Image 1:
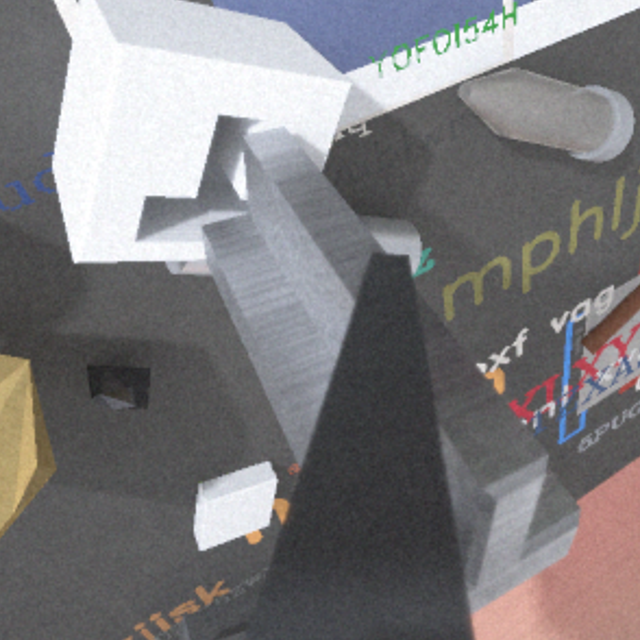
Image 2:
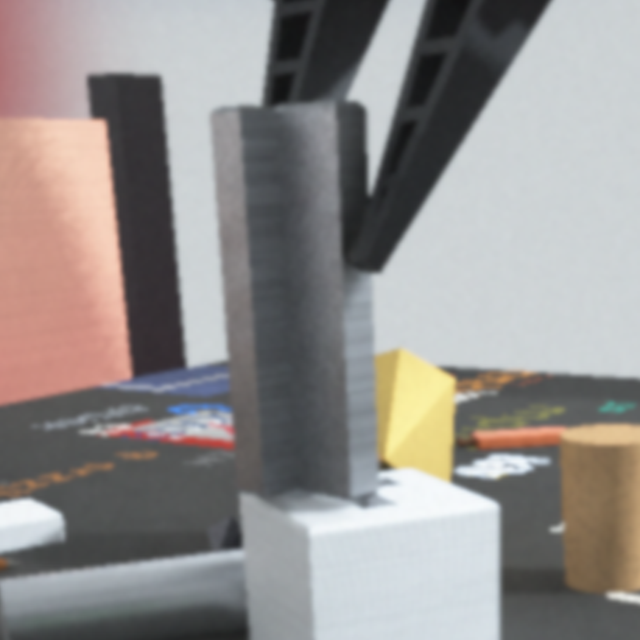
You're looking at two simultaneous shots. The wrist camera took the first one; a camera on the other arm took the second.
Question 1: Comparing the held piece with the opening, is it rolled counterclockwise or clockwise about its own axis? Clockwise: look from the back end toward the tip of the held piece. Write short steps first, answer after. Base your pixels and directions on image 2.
Across its tip, its midline runs from (281, 501) to (363, 482)
Matched to the opening, that would run from (271, 498) to (374, 485)
So it's rolled about 20° counterclockwise
Final answer: counterclockwise

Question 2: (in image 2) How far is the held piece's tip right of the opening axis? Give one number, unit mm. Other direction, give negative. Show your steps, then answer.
Tip at (323, 491), opening at (355, 494)
Gap along the axis ≈ 1.9 mm
Pushed straight in, it lands at (323, 499)
Its miss has a component of 32.2 px left
Scale that way ≈ 4.3 px/mm
Offset = 32.2 / 4.3 = 7.5 mm
Final answer: -7.5

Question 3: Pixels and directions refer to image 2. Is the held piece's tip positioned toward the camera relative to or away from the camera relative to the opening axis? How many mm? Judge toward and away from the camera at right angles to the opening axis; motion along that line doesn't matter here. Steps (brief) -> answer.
Image 2: tip at (323, 491), opening at (355, 494)
Image 1: tip at (265, 187), opening at (223, 182)
Let g be the gap along the axis, d the offset away from image 2's camera, and s the offset to the right in image 2
s ≈ -7.5 mm
In image 2 it looks 1.0 mm out along the axis: 0.98 g + 0.22 d = 1.0
In image 1 it looks 6.7 mm across the axis (right is positive): -0.88 d - 0.47 s = 6.7
Solving: g = 1.8 mm, d = -3.6 mm
Final answer: toward, 3.6 mm

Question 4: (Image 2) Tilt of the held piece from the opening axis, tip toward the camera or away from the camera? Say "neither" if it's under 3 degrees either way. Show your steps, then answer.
If it were straight, the held piece would be seen about 77° from end-on
It's seen about 78° from end-on
Its back end leans 78 - 77 = 1° away from the camera, so its tip points toward the camera
Final answer: neither

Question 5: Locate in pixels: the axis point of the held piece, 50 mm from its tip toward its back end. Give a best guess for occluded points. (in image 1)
(379, 360)

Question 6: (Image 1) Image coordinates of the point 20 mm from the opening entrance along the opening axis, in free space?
(257, 239)

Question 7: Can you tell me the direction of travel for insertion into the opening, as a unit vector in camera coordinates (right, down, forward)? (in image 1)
[-0.48, -0.50, 0.72]

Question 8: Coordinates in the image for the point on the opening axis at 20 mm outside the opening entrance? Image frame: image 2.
(352, 408)

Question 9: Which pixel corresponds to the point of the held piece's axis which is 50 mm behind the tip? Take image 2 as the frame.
(312, 262)

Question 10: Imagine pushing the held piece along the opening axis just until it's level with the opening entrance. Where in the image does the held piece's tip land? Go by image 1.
(262, 183)
